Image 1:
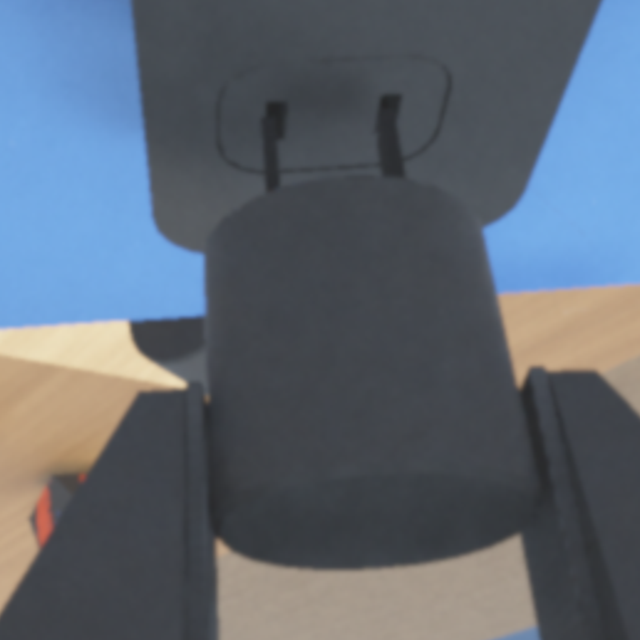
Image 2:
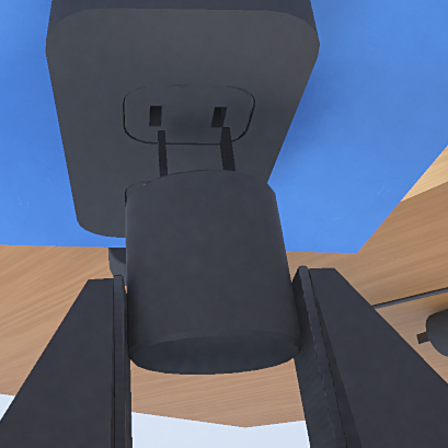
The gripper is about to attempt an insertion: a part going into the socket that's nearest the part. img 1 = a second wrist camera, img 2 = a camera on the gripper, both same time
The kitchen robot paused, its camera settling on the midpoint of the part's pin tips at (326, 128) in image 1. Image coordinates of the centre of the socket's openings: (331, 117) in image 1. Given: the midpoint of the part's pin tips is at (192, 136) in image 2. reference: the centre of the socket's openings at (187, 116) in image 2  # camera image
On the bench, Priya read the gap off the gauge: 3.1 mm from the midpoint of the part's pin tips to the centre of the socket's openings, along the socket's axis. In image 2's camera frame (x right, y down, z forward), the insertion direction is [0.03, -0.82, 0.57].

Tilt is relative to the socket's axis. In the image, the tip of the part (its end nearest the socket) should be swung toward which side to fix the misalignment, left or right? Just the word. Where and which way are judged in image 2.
right
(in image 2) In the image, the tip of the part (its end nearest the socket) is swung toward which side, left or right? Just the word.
left
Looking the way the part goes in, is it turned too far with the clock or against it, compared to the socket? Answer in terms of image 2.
Against it
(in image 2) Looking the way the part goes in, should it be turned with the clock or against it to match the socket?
With it
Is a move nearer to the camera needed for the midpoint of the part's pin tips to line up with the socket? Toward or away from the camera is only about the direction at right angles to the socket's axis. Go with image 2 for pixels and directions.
Yes
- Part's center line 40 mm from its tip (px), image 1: (371, 499)
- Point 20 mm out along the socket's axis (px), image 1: (360, 273)
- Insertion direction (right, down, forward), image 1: [-0.08, -0.78, 0.62]
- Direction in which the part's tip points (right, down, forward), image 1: [-0.03, -0.78, 0.62]
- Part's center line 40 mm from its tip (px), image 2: (212, 342)
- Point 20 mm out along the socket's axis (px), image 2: (190, 206)
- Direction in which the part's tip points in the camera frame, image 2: [-0.02, -0.82, 0.57]
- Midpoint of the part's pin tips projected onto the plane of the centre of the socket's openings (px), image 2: (192, 123)
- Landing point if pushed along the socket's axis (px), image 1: (322, 105)
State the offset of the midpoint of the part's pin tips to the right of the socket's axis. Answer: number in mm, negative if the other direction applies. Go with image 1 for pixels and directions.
-0.8
